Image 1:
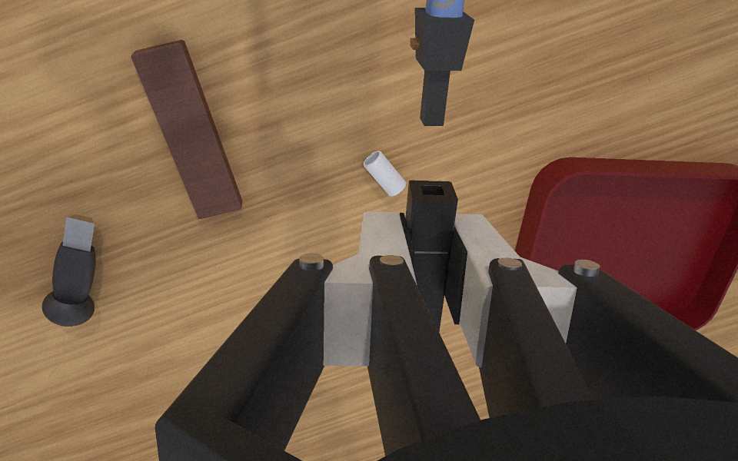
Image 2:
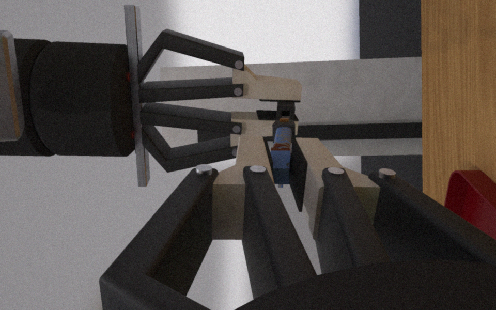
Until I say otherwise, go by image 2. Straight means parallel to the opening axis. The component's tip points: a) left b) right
b

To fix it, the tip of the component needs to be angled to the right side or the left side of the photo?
It needs to be angled to the left side.

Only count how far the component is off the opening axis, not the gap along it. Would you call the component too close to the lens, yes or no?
Yes

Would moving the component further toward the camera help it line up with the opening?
No

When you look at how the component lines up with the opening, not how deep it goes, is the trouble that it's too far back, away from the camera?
No
